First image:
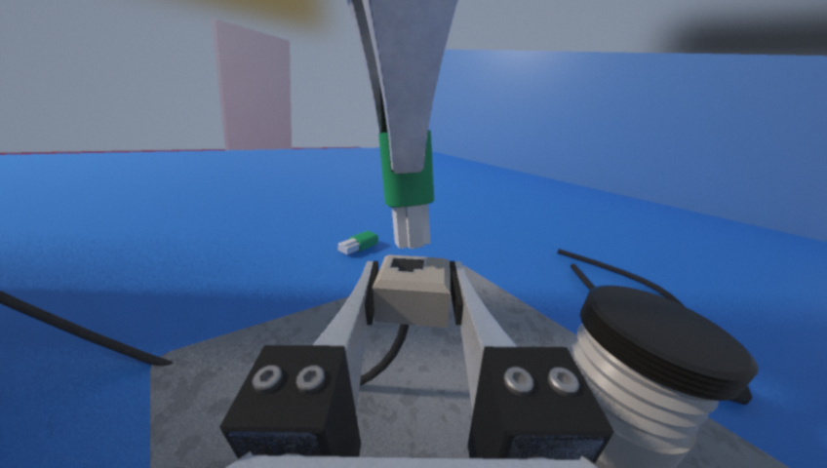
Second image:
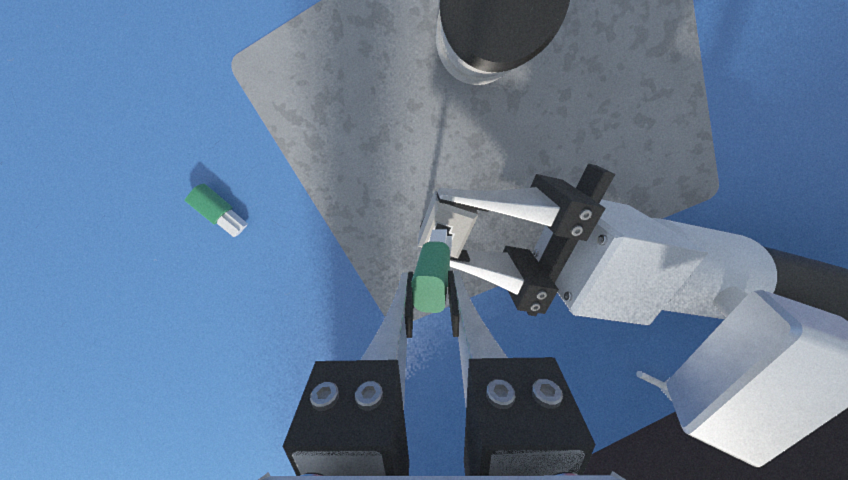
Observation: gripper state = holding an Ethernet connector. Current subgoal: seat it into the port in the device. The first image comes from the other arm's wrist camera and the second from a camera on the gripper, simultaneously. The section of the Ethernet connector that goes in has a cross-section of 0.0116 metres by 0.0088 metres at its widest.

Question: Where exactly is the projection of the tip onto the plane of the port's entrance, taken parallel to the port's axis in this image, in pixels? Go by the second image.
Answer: [439, 232]

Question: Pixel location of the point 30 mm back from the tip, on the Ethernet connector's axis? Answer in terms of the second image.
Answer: [431, 279]

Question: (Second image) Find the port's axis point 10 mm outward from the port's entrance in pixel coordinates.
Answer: [440, 245]

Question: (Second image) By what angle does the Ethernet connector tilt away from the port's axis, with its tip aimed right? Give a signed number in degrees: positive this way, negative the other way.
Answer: 9

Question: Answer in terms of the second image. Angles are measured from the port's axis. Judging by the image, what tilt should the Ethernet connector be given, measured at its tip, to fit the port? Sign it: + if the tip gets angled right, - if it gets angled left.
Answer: -9°

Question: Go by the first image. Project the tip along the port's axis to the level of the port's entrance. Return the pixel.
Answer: [412, 262]

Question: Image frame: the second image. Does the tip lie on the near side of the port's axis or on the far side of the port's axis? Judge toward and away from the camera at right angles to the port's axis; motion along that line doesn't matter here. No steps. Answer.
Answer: Near side

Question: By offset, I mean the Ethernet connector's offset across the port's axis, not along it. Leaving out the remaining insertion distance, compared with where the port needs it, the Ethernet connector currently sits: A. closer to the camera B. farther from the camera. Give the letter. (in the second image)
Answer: A

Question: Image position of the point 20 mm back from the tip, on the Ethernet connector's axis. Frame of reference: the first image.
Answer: [408, 189]

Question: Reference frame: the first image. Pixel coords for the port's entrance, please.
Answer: [407, 263]

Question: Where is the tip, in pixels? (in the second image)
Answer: [440, 240]

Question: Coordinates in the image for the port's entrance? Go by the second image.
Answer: [439, 235]

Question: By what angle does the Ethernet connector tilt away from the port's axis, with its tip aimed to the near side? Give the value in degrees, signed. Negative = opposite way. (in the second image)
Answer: 1

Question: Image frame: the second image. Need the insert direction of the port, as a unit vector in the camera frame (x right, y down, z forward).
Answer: [0.02, -0.47, 0.88]

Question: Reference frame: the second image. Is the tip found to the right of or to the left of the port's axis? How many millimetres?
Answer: 0 mm

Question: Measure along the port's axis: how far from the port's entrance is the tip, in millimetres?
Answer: 8 mm

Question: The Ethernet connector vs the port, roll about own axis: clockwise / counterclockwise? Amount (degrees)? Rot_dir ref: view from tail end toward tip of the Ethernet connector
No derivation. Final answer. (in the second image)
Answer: Counterclockwise, 23°

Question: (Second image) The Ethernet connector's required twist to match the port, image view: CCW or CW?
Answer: CW

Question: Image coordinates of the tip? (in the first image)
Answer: [412, 243]

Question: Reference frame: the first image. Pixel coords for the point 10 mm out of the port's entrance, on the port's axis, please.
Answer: [407, 239]

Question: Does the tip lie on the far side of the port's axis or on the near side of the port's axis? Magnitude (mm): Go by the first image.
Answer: Far side, 1 mm

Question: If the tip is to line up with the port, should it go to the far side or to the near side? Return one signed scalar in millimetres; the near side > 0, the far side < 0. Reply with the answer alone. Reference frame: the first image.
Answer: 1

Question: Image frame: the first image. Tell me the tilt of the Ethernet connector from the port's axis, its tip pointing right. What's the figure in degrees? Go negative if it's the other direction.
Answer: 4

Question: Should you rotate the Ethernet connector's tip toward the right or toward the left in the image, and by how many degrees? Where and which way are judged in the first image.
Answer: Toward the left, 4°
